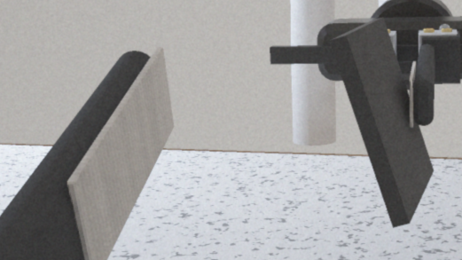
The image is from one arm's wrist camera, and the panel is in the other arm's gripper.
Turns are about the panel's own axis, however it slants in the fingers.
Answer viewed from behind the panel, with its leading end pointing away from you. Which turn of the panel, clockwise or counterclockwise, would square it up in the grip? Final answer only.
counterclockwise

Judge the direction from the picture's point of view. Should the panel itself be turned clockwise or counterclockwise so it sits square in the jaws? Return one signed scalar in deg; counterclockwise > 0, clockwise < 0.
-17

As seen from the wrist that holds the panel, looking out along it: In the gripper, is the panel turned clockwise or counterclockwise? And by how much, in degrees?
17° clockwise

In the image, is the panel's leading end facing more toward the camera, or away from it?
toward
